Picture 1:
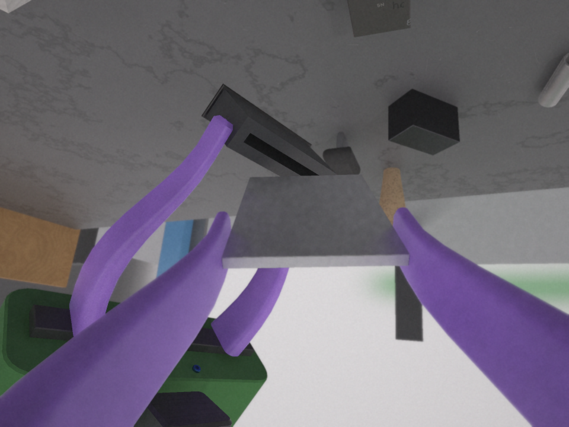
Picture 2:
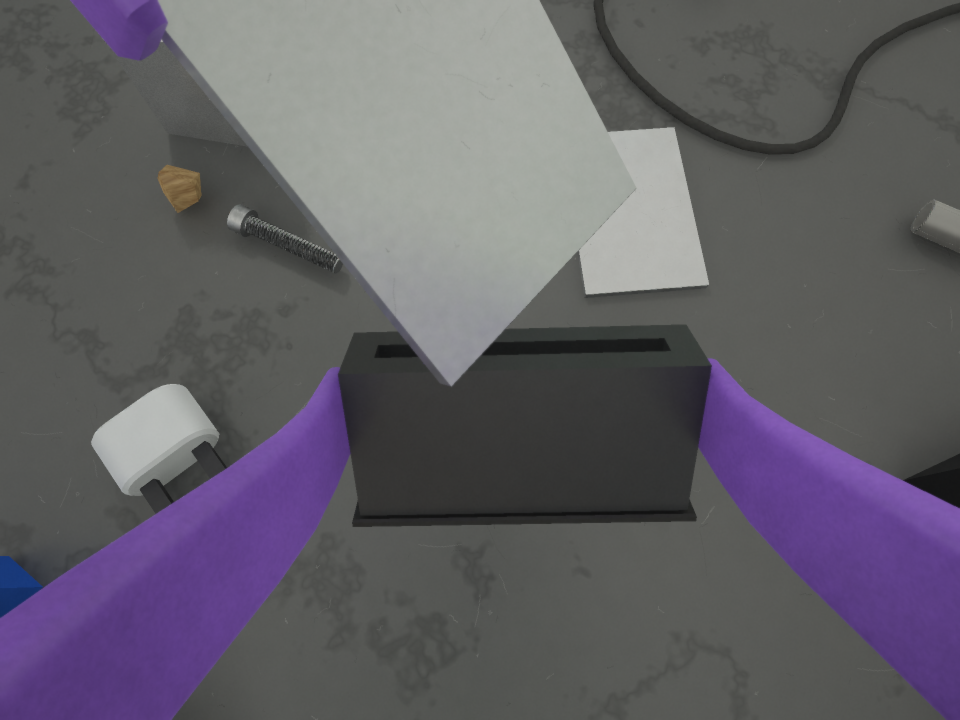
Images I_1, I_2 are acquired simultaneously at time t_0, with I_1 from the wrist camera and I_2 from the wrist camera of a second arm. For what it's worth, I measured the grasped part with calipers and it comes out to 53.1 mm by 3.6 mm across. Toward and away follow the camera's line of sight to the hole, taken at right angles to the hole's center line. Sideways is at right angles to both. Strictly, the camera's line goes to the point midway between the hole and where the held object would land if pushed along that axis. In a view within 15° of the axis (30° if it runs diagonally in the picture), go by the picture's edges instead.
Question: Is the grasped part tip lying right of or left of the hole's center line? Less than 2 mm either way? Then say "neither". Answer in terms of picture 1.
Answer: neither

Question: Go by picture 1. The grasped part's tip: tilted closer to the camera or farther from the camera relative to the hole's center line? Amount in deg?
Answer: 30° farther

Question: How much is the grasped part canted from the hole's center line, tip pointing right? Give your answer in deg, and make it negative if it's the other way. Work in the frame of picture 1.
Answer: 9

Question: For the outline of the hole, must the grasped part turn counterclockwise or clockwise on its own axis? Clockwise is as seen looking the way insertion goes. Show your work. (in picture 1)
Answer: Across its tip, its midline runs from (250, 180) to (361, 178)
Matched to the hole, that would run from (261, 145) to (347, 211)
So it's rolled about 40° counterclockwise
So: Clockwise

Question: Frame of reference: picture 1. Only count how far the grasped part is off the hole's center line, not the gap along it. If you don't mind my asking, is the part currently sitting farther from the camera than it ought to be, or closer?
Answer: farther

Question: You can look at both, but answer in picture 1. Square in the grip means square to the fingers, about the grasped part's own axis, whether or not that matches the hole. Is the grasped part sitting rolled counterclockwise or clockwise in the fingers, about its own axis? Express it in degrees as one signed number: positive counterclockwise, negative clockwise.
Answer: 0
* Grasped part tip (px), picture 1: (305, 179)
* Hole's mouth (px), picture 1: (287, 162)
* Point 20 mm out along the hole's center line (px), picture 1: (305, 183)
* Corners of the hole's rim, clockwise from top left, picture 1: (250, 132), (324, 178), (318, 185), (243, 142)
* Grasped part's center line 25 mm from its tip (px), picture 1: (307, 196)
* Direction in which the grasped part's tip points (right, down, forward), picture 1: [0.02, -0.38, 0.93]
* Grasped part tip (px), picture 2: (545, 280)
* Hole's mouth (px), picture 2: (521, 348)
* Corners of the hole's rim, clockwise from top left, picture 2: (378, 345), (664, 338), (671, 351), (373, 358)
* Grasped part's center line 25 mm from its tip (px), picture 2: (467, 159)
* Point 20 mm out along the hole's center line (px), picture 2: (521, 245)
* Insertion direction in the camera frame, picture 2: [0.03, 0.87, 0.49]
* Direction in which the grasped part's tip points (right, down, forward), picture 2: [0.54, 0.71, 0.44]
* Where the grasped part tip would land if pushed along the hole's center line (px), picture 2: (543, 347)
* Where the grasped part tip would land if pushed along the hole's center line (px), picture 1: (293, 165)
